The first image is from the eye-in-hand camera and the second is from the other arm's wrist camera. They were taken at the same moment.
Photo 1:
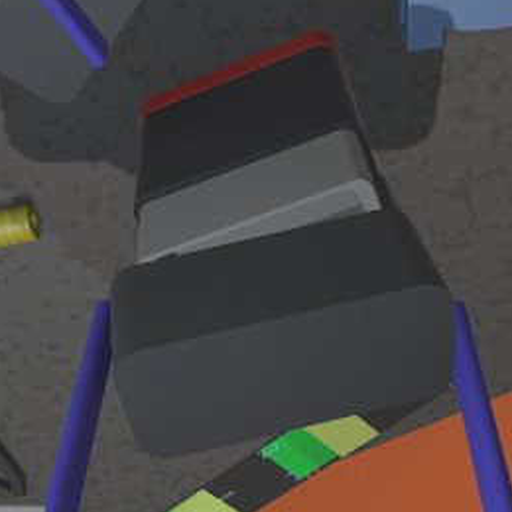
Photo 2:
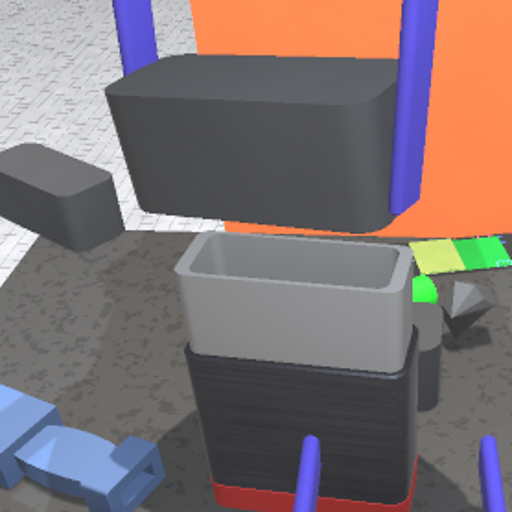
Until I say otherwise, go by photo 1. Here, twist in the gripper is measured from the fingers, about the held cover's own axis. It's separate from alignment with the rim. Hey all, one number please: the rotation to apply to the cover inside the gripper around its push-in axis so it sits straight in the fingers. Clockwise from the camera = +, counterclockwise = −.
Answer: 9°
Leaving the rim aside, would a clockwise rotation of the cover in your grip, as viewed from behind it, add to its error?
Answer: No
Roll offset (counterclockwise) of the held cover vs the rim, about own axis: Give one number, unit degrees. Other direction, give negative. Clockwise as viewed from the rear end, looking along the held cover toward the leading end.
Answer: -12
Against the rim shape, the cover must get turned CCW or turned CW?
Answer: CCW
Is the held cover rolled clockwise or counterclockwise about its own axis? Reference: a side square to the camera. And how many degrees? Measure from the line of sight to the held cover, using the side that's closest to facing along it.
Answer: clockwise, 3°
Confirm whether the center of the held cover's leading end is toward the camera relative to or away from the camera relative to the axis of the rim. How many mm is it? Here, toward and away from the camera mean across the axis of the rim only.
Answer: toward, 5 mm
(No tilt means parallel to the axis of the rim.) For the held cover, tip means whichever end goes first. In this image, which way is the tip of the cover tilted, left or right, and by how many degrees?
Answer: Left, 6 degrees
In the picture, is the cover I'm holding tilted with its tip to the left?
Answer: Yes
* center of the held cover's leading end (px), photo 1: (269, 291)
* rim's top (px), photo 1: (265, 257)
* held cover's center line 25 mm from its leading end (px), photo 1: (290, 369)
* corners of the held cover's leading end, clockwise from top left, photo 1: (101, 271), (411, 200), (418, 309), (138, 375)
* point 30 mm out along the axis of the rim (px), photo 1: (274, 341)
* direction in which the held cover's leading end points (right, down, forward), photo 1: [-0.17, -0.61, 0.77]
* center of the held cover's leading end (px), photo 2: (277, 196)
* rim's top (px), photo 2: (295, 260)
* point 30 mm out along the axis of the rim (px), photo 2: (284, 143)
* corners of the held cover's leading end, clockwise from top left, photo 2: (128, 211), (194, 163), (428, 180), (380, 237)
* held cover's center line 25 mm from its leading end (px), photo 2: (257, 85)
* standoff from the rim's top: 19 mm
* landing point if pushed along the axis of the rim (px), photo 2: (285, 269)
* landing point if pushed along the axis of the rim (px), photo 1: (263, 240)
